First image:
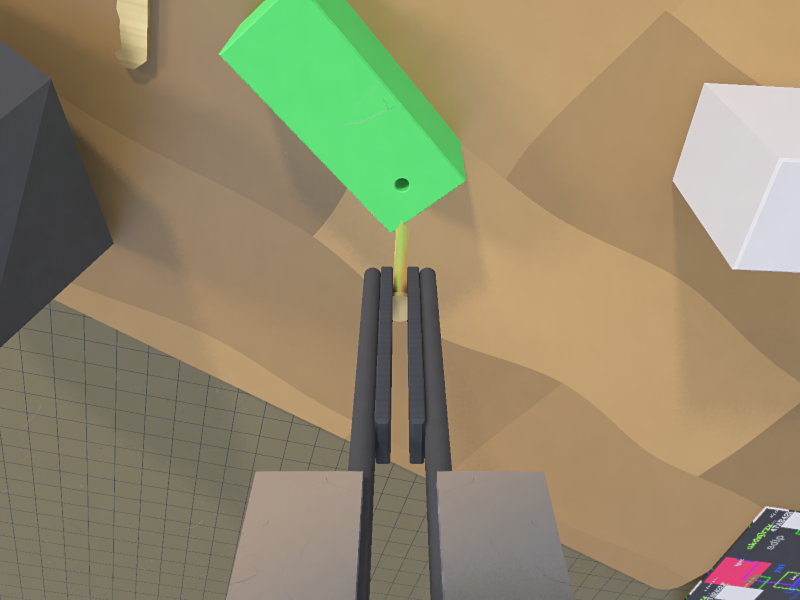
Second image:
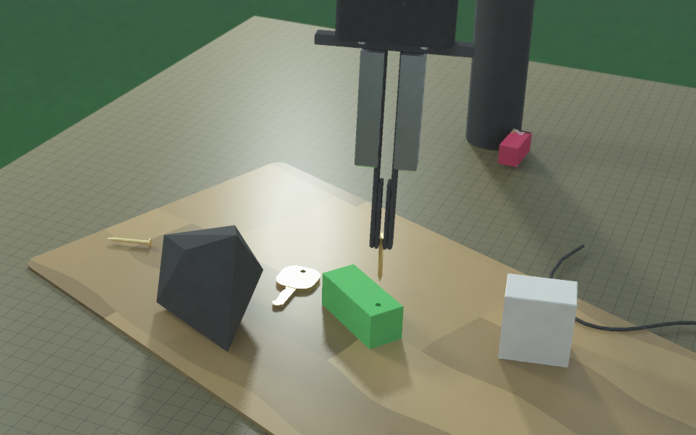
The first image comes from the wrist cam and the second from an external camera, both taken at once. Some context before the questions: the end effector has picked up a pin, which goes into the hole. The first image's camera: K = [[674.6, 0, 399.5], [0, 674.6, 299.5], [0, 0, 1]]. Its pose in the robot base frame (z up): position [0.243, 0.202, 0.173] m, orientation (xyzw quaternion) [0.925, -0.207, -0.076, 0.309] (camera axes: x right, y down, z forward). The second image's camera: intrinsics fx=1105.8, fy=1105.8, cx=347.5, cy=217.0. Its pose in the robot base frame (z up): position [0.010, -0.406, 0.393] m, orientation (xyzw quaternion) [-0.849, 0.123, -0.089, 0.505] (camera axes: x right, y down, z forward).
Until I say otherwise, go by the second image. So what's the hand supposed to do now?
It's lined up and straight, so guide it straight in.
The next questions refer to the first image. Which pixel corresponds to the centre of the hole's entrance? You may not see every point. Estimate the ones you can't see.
[402, 185]
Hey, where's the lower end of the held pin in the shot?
[402, 221]
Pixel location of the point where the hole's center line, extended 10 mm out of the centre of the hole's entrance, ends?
[401, 205]
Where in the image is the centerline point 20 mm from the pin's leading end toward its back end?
[400, 272]
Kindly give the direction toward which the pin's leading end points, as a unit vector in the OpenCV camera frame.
[0.02, -0.60, 0.80]
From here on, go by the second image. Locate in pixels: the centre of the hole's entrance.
[378, 304]
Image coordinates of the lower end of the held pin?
[379, 281]
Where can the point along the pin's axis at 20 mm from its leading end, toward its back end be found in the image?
[380, 252]
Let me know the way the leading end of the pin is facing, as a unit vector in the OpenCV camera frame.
[-0.02, 0.88, 0.47]
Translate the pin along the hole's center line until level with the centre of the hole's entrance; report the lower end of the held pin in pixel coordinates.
[378, 304]
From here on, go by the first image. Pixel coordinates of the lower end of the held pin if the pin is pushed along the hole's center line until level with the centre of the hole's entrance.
[403, 186]
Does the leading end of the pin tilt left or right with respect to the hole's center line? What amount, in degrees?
0°
